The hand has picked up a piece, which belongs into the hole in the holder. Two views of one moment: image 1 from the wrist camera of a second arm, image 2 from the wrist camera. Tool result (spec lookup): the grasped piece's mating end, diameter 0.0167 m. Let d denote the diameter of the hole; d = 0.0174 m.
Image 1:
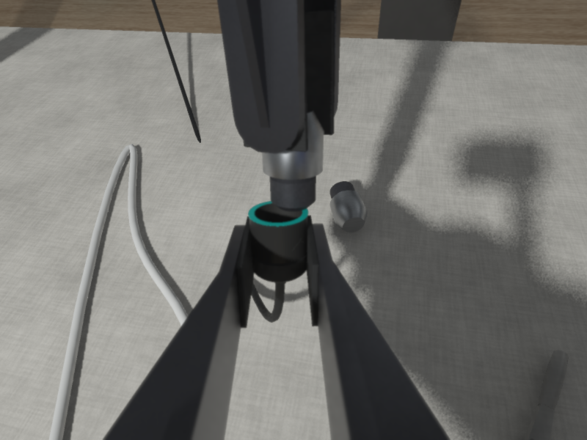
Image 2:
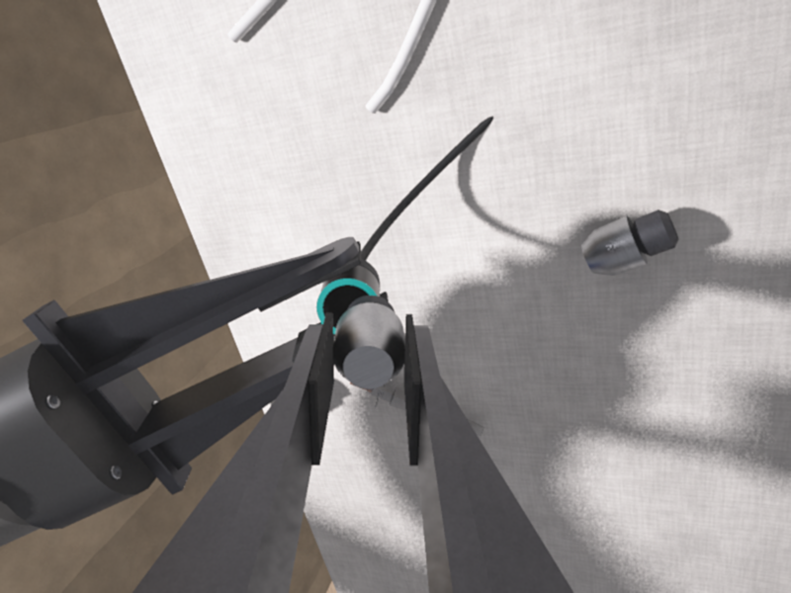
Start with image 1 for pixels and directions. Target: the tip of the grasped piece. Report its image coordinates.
(293, 205)
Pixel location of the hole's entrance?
(278, 212)
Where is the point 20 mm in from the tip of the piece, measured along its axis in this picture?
(292, 152)
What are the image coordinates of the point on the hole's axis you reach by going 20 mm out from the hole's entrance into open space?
(276, 158)
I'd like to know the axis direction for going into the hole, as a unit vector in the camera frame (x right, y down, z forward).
[0.01, 0.90, 0.44]
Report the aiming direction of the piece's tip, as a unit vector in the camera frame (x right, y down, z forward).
[0.01, 0.90, 0.44]
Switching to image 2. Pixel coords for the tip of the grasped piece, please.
(371, 314)
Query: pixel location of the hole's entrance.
(348, 308)
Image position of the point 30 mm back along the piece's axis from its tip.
(368, 359)
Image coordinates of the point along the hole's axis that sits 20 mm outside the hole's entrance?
(344, 336)
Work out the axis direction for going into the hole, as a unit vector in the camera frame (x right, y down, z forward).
[-0.02, -0.40, 0.92]
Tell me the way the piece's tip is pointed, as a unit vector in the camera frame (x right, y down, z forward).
[-0.02, -0.40, 0.92]
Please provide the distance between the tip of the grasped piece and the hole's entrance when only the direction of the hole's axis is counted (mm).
0 mm
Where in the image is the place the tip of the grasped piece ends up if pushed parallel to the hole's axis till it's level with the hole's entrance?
(371, 314)
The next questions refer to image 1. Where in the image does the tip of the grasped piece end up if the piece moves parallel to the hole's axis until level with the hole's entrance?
(293, 205)
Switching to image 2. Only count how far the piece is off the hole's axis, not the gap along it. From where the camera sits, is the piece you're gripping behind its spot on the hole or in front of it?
Behind
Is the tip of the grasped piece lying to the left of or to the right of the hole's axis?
Right
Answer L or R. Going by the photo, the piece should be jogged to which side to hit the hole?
L
